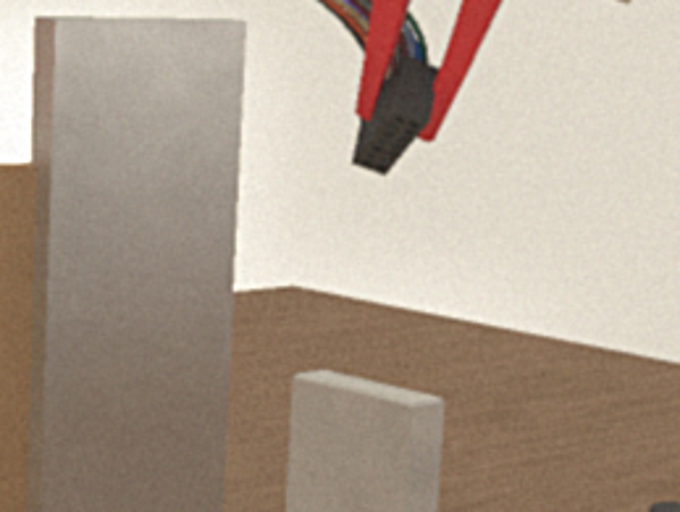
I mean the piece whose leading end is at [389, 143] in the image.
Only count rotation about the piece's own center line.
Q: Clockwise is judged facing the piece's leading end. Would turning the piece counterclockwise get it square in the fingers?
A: yes
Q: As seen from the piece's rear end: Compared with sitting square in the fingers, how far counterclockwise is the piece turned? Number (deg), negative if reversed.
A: 14
